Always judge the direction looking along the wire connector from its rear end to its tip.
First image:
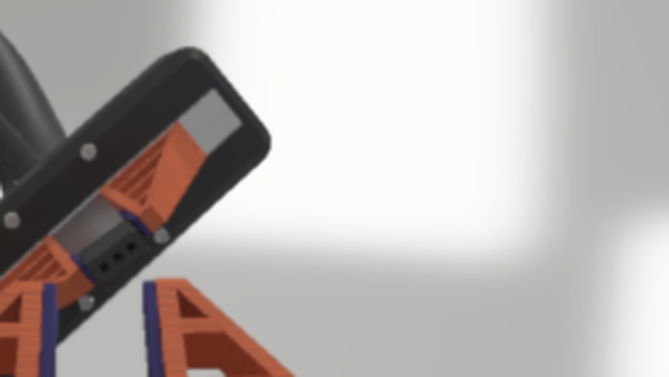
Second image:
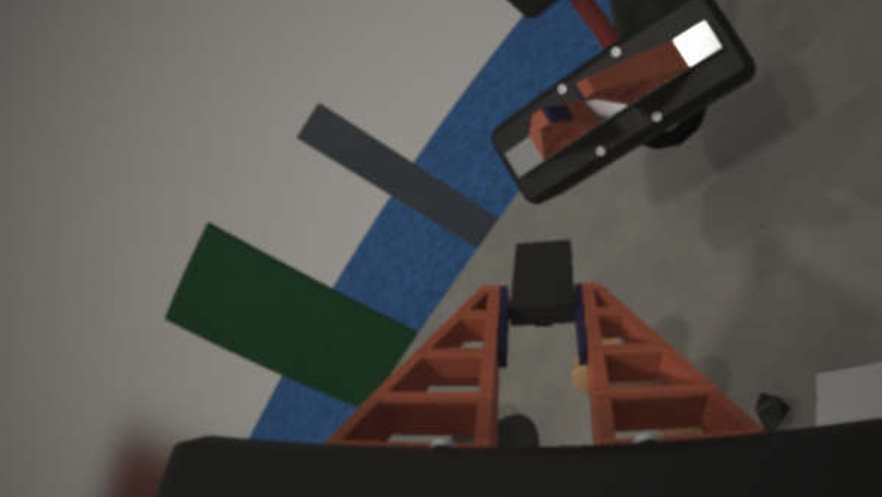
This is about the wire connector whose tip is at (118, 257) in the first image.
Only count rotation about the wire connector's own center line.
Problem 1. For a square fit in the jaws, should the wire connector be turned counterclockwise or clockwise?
Clockwise
